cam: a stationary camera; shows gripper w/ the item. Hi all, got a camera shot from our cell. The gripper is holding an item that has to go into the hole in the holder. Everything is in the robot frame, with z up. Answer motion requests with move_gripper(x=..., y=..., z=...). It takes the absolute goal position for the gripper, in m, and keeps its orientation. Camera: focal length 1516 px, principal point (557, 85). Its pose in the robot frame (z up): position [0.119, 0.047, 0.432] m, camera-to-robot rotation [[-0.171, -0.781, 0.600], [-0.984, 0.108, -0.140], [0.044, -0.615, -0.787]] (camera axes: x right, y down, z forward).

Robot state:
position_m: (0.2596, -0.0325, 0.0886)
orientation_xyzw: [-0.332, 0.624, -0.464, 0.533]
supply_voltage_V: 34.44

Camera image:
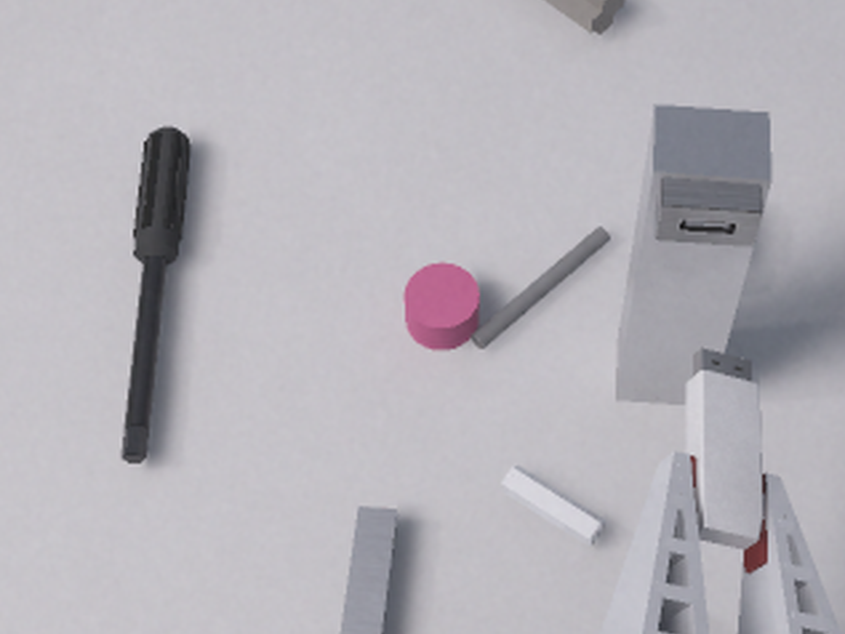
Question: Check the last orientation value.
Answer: [-0.332, 0.624, -0.464, 0.533]
